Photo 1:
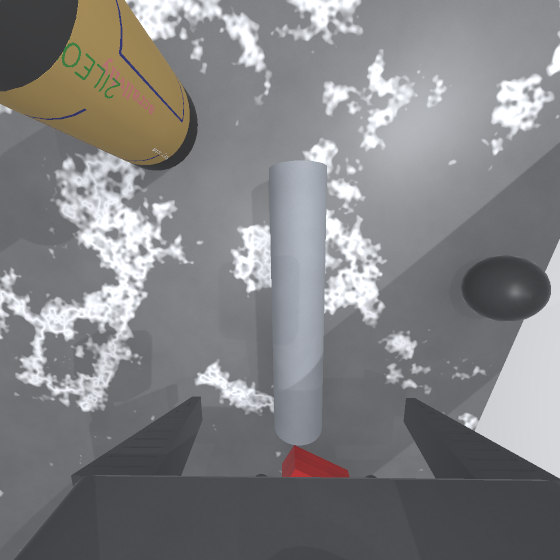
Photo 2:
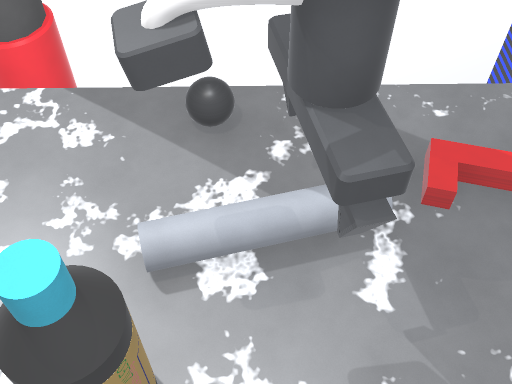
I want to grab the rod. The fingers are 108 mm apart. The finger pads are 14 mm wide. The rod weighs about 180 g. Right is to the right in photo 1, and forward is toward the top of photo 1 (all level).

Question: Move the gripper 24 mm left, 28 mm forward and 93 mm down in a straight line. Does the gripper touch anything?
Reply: Yes
